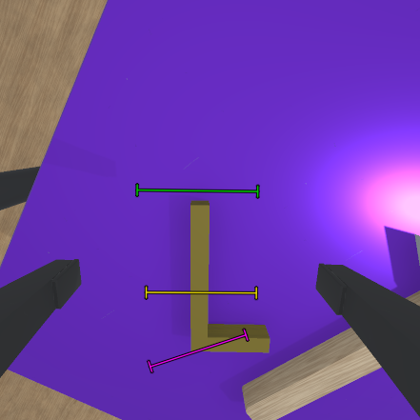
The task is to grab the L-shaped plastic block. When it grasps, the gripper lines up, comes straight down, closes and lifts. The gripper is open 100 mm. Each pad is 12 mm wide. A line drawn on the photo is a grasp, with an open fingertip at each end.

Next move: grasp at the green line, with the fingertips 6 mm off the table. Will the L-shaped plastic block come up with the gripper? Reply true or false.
false
